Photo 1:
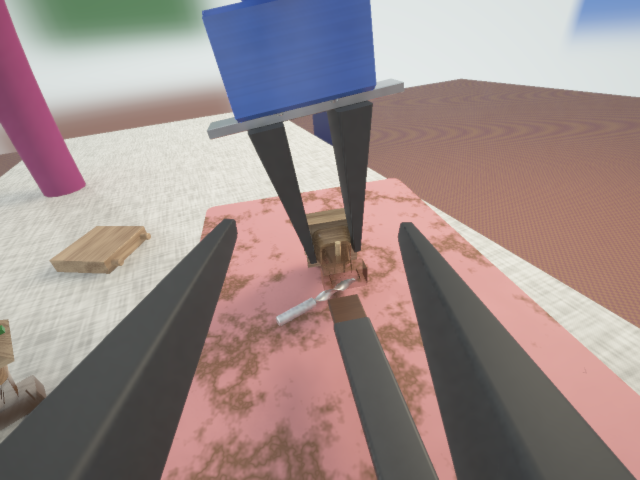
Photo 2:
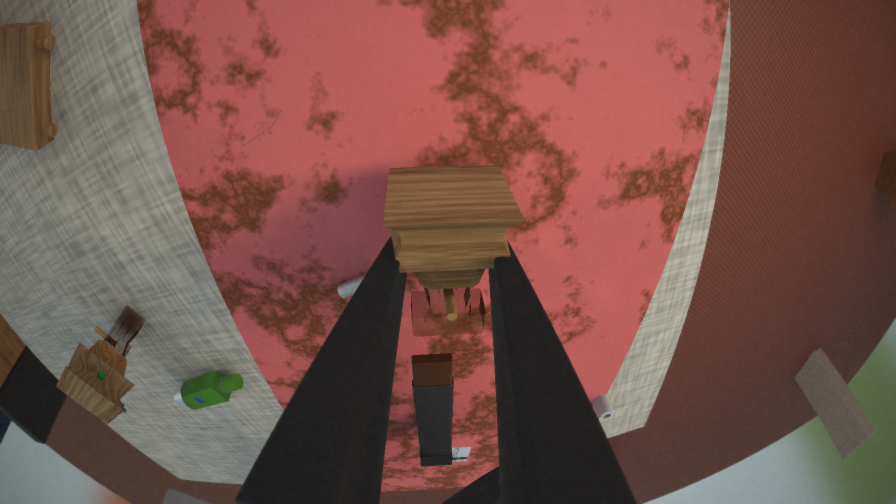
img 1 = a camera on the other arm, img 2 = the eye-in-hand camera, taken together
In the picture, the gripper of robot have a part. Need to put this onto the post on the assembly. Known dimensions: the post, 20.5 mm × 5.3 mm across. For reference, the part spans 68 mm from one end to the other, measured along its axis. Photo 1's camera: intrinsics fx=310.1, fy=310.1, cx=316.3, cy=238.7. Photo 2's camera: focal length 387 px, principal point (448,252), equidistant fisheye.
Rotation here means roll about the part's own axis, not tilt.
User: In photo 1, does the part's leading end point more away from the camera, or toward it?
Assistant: Toward
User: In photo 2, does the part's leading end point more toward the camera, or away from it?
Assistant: Away
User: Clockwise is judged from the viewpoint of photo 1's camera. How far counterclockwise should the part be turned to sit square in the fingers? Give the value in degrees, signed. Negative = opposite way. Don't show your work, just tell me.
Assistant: 6
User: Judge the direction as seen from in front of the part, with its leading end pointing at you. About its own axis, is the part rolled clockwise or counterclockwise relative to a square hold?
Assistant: Clockwise
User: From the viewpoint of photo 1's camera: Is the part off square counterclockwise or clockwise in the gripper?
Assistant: Clockwise
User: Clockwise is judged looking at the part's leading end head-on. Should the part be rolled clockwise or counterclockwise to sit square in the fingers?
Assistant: Counterclockwise
